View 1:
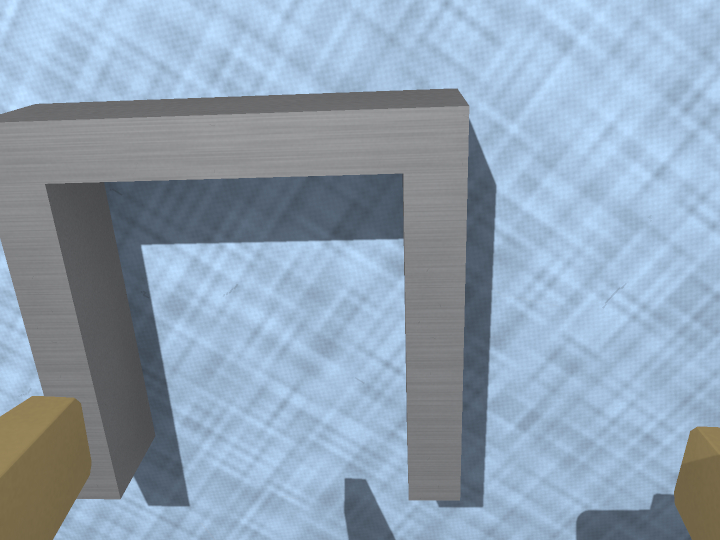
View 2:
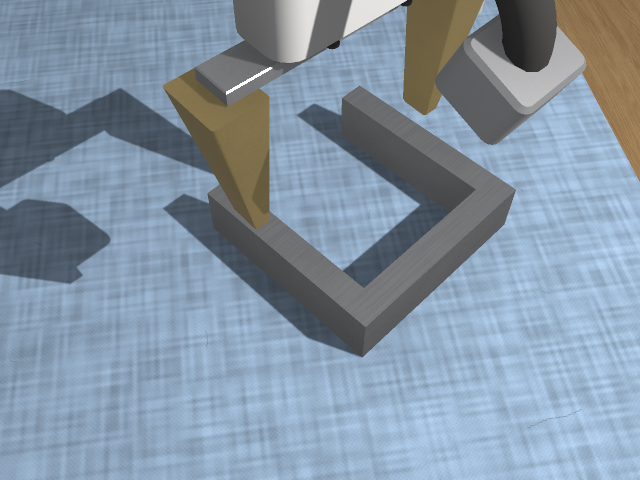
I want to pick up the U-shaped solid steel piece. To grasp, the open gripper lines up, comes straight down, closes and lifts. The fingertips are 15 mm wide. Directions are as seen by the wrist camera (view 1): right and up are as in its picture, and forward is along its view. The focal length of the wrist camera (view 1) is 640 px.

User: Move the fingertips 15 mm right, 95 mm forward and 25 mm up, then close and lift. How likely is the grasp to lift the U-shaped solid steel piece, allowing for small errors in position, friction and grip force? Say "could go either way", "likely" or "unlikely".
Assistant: could go either way

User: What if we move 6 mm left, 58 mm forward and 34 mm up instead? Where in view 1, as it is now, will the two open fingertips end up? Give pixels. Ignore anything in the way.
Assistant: [165, 236] and [536, 249]
